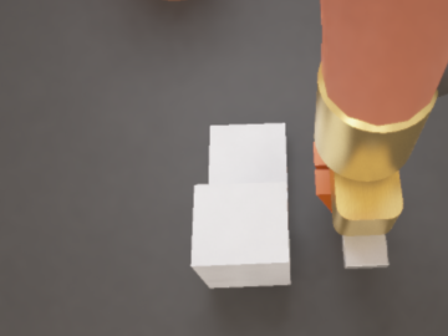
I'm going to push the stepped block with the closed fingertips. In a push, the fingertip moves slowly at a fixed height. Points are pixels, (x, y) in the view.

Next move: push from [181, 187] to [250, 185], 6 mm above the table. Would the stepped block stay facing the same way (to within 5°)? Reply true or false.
false

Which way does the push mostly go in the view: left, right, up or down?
right
